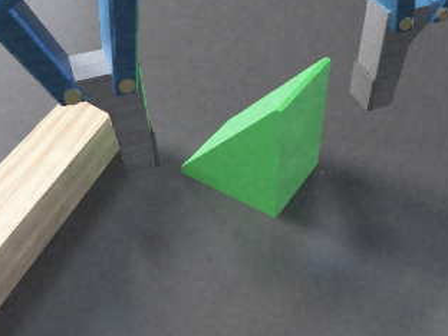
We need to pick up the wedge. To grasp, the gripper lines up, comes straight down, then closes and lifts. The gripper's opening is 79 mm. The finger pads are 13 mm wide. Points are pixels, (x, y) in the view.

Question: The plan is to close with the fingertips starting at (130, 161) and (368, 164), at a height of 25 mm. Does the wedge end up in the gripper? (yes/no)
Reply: no
